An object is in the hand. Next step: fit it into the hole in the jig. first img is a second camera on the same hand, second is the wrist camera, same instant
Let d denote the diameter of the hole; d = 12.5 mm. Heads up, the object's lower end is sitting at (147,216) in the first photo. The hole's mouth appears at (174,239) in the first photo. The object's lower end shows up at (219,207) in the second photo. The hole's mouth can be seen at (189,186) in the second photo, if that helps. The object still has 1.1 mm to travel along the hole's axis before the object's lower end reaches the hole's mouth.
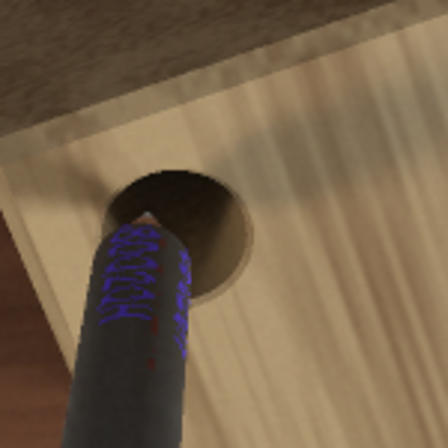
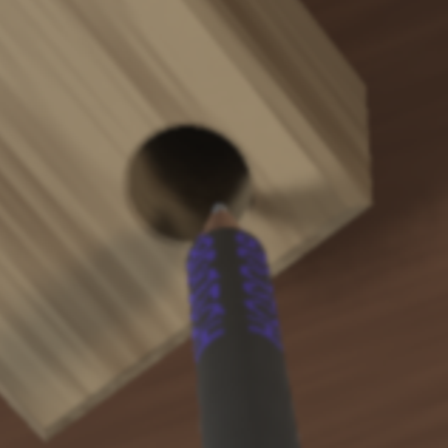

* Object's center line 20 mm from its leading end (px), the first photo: (137,300)
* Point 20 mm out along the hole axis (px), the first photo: (185,353)
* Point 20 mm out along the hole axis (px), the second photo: (174,256)
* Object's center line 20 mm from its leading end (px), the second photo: (231,297)
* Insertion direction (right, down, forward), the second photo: [0.00, -0.44, 0.90]
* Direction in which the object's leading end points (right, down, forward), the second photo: [-0.11, -0.52, 0.85]
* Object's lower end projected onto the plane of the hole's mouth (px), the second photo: (220,203)
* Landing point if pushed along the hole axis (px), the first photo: (147,211)
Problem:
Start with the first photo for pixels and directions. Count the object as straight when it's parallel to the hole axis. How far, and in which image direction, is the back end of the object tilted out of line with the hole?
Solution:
3.5° to the left
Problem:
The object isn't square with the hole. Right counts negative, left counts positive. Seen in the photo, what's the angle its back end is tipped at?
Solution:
3.5°
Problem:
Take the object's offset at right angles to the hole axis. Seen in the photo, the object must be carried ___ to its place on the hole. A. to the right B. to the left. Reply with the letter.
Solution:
A
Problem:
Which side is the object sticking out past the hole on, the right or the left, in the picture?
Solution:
left
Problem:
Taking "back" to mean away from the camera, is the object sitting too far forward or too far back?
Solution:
too far forward
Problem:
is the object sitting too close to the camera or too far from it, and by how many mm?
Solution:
too close to the camera, 2.9 mm
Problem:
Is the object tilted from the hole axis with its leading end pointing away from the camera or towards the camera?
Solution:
Away
